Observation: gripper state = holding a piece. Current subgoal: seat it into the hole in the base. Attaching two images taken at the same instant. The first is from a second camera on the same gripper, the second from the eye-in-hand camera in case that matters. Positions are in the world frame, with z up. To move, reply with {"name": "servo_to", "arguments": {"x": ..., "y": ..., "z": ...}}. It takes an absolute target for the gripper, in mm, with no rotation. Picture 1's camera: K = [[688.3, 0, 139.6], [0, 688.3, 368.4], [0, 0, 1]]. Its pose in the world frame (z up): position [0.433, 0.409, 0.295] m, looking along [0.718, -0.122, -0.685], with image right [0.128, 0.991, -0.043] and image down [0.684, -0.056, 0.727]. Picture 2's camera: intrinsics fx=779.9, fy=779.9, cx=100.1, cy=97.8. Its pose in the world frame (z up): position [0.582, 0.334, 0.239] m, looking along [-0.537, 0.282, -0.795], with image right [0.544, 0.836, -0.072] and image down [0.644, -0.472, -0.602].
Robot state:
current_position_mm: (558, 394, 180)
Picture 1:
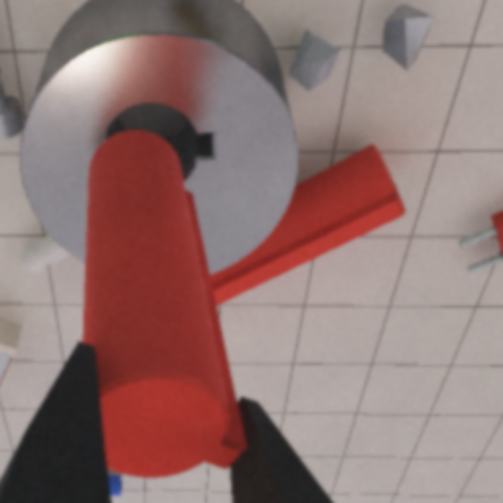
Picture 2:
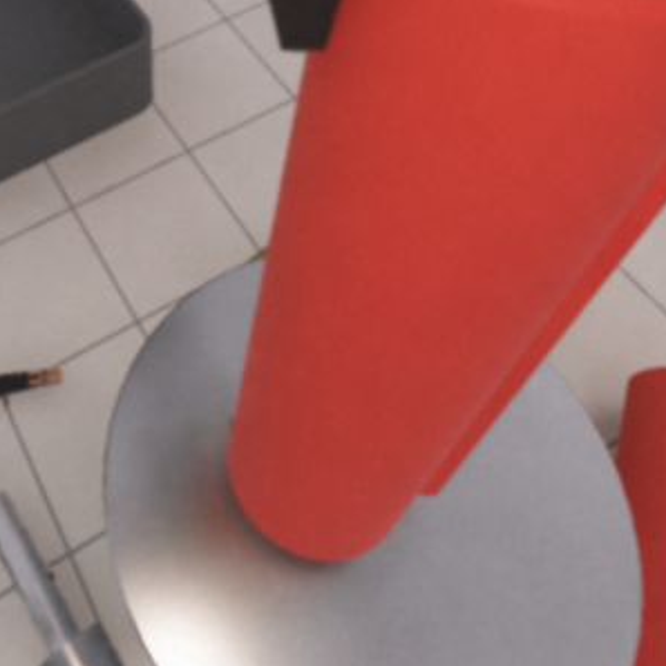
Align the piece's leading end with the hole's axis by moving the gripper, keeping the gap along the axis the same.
{"name": "servo_to", "arguments": {"x": 553, "y": 401, "z": 180}}
